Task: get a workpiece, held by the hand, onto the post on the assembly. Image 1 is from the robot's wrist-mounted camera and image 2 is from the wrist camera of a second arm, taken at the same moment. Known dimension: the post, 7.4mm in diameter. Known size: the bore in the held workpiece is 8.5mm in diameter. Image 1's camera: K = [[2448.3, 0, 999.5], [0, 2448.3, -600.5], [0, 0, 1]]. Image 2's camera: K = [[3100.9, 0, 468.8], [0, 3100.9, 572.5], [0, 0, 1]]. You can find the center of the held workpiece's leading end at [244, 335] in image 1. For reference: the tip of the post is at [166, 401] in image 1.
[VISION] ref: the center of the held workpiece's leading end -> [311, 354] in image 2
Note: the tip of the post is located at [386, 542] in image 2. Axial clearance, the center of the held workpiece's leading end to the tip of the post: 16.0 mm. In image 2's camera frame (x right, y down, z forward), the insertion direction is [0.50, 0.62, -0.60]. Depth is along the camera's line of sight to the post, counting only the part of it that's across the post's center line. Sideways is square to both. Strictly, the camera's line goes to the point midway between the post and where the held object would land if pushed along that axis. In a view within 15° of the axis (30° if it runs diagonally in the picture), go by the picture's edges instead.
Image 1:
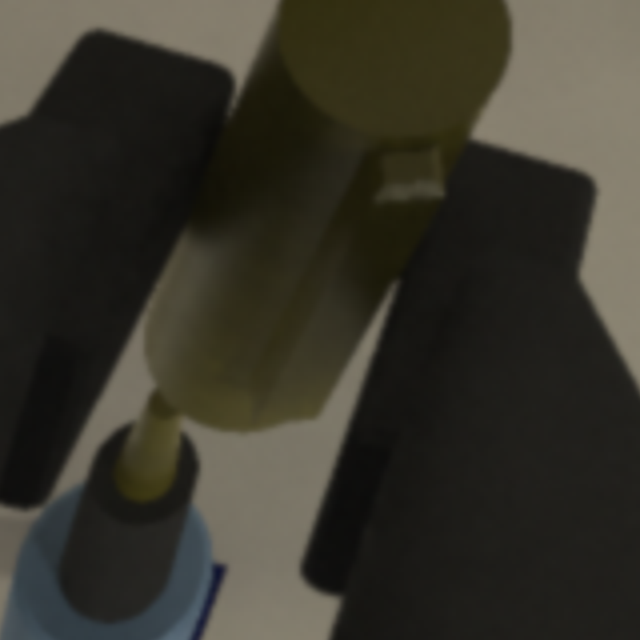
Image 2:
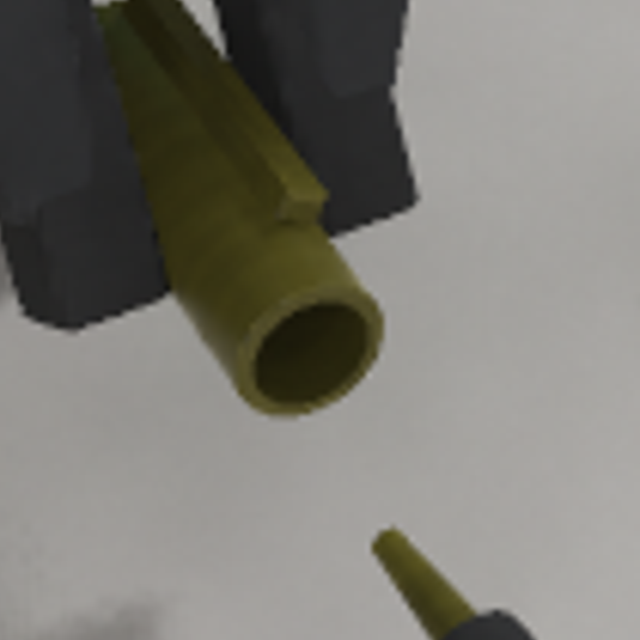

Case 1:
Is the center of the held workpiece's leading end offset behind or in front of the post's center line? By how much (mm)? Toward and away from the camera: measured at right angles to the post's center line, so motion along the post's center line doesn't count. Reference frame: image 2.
in front, 0.3 mm

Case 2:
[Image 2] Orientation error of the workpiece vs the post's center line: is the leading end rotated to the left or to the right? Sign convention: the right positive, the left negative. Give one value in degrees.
-3

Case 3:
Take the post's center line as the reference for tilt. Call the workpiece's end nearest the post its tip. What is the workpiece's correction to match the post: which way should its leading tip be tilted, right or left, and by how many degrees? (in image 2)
Right, 3 degrees
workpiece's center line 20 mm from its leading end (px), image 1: [324, 174]
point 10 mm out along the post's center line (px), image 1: [188, 330]
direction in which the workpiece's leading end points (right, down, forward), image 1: [-0.40, 0.65, 0.64]
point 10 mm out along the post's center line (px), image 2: [311, 447]
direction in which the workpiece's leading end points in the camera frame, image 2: [0.45, 0.64, -0.62]
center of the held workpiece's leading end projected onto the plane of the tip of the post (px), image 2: [432, 501]
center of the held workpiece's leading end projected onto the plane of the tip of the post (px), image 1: [205, 449]

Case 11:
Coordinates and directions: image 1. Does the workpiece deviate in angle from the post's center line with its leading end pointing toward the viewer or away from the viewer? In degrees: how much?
0°
